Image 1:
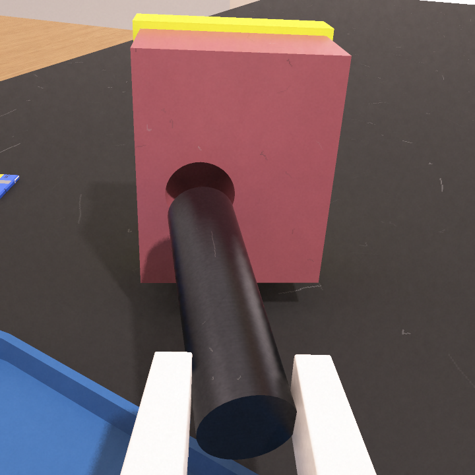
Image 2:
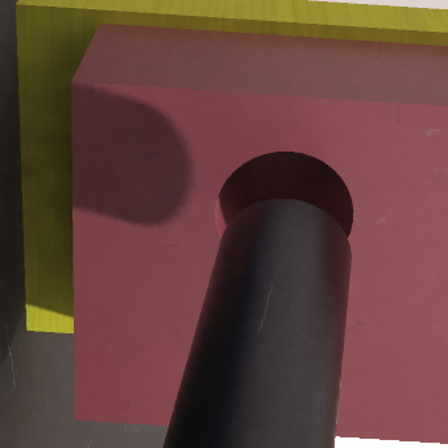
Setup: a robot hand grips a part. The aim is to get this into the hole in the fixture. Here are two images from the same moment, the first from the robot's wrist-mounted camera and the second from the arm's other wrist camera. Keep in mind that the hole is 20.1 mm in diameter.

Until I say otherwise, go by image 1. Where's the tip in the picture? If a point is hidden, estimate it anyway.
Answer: (200, 215)

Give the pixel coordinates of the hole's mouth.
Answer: (200, 194)

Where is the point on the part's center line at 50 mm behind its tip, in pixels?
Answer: (232, 356)

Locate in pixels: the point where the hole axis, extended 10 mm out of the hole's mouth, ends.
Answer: (200, 210)

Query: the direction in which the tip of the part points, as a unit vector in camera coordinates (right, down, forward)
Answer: [-0.17, -0.58, 0.80]

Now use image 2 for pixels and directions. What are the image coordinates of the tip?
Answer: (285, 256)

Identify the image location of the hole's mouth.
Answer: (284, 216)

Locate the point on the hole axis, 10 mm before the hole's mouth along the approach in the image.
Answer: (285, 246)

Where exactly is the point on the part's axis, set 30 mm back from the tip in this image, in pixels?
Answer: (258, 399)

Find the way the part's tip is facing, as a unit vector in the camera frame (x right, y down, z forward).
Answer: [0.14, -0.56, 0.81]

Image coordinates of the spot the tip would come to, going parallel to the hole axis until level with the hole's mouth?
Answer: (283, 216)

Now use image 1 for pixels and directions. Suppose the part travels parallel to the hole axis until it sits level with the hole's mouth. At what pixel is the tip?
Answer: (200, 195)

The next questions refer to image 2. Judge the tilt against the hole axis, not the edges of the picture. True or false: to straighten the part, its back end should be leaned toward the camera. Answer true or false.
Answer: true

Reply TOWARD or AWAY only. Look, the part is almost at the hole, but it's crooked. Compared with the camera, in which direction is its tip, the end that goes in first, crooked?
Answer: TOWARD

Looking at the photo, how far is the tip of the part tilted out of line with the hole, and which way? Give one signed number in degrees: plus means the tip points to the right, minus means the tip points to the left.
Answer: 7°

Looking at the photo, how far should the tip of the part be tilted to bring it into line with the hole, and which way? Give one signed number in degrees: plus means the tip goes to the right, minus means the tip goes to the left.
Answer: -7°
